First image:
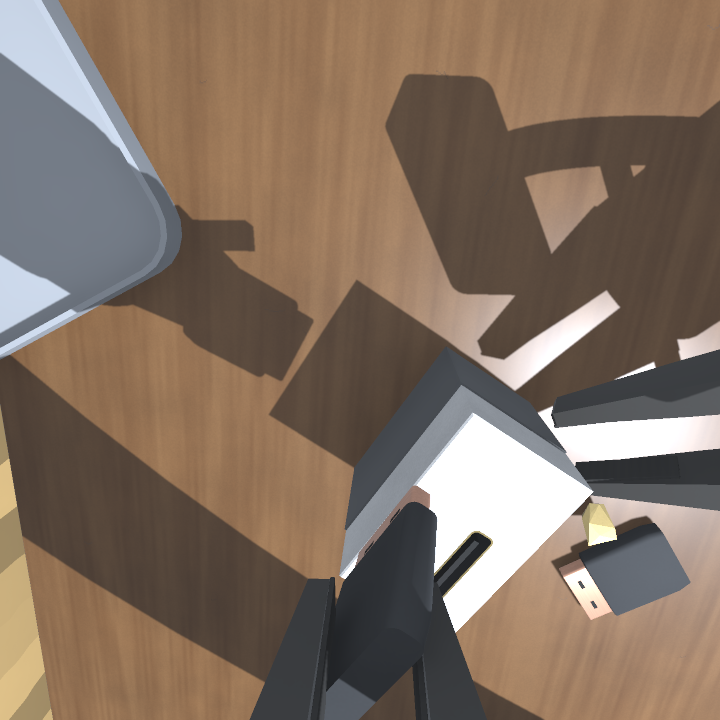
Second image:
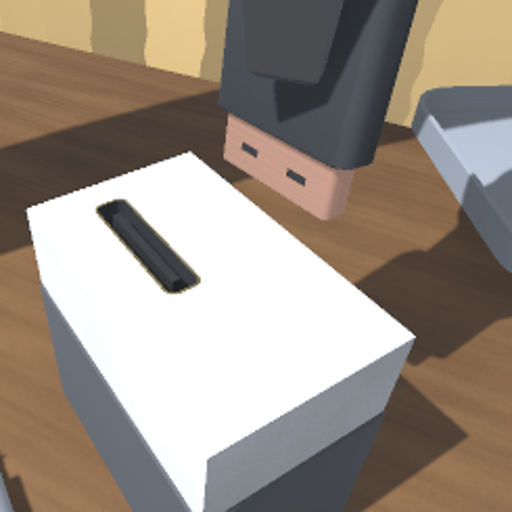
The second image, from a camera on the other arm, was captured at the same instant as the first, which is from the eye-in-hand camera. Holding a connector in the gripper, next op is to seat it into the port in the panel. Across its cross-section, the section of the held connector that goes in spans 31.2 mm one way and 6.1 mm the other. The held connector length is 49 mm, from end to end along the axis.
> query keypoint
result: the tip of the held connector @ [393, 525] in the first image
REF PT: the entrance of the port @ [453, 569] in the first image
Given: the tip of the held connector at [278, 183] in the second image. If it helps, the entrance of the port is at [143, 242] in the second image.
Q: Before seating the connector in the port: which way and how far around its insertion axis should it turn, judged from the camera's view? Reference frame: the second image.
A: clockwise 1.7°
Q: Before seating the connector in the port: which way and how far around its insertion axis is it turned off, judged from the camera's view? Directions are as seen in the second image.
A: counterclockwise 1.7°
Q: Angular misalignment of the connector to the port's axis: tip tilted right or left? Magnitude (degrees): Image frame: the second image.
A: left, 2.5 deg
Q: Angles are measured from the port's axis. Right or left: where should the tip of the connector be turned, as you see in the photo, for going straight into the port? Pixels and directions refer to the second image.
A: right
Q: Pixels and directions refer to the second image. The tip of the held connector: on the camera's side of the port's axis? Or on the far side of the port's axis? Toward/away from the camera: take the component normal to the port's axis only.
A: far side
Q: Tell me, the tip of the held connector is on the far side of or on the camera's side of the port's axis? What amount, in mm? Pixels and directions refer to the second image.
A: far side, 11.1 mm
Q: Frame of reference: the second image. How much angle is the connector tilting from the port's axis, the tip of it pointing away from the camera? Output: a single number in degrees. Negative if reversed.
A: -6.9
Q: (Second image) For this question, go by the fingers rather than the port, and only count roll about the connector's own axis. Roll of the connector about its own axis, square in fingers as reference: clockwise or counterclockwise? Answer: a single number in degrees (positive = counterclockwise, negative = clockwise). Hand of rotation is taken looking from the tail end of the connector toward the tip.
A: -31.7
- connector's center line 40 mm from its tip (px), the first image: [369, 645]
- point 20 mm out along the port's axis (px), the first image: [462, 622]
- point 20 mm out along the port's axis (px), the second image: [140, 159]
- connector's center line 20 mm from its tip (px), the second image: [296, 88]
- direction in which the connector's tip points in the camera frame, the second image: [-0.04, 0.80, 0.59]
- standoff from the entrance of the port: 8.4 mm
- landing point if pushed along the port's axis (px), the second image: [274, 216]
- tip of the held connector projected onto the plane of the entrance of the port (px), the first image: [393, 508]
